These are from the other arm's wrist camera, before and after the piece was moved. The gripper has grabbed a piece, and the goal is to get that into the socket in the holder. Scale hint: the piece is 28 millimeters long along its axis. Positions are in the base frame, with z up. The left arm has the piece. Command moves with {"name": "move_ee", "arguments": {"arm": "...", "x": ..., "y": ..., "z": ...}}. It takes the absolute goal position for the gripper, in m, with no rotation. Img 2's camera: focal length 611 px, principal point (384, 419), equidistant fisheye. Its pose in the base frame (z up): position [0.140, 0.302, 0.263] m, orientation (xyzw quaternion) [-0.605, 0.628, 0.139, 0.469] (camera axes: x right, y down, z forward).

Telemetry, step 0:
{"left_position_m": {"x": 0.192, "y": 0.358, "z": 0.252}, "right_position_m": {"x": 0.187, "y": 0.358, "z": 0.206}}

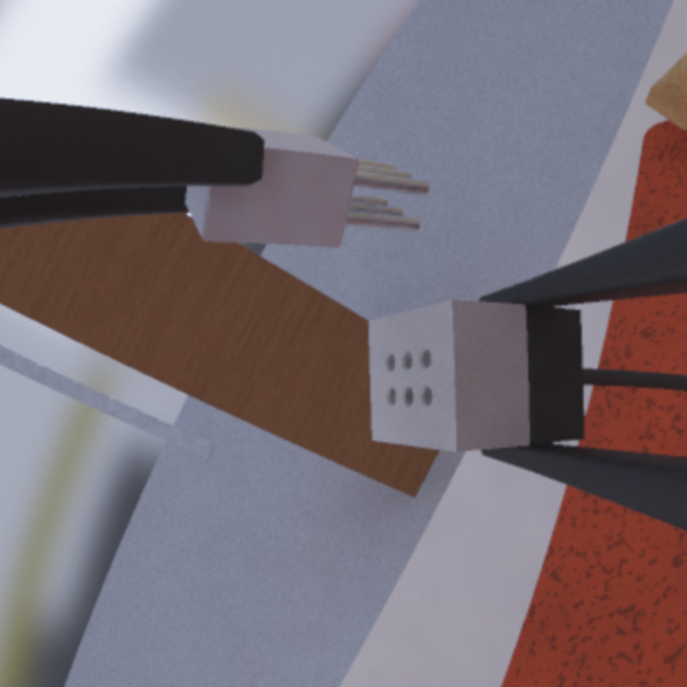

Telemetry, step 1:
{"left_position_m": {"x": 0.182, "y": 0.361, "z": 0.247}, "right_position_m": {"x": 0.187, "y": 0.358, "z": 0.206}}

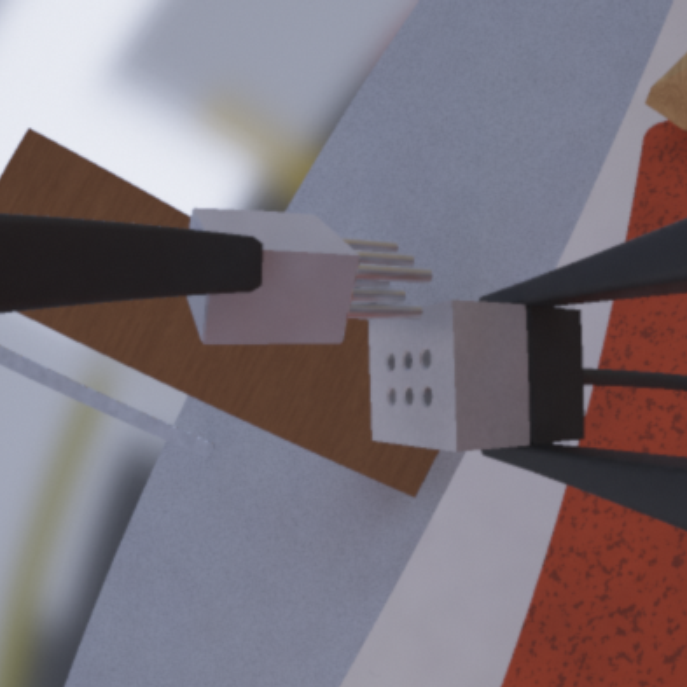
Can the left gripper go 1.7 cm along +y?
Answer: {"name": "move_ee", "arguments": {"arm": "left", "x": 0.182, "y": 0.378, "z": 0.247}}
